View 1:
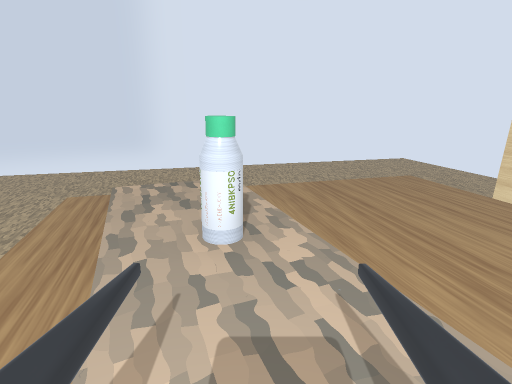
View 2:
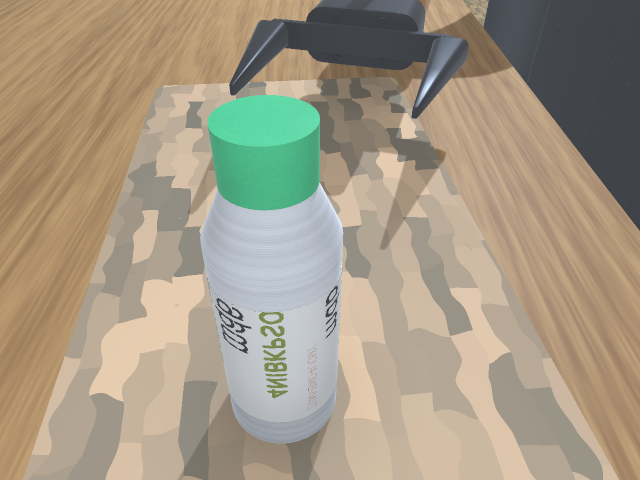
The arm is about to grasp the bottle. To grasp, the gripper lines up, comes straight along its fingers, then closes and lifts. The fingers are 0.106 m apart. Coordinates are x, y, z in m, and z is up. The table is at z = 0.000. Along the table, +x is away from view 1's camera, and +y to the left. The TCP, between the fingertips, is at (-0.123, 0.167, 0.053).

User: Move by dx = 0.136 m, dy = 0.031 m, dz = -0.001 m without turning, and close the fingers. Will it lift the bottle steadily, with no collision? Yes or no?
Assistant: No

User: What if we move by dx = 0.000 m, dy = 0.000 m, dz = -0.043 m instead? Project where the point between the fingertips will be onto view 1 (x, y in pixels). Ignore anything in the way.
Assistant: (249, 341)

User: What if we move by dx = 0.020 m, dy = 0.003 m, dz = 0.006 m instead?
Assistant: (245, 239)
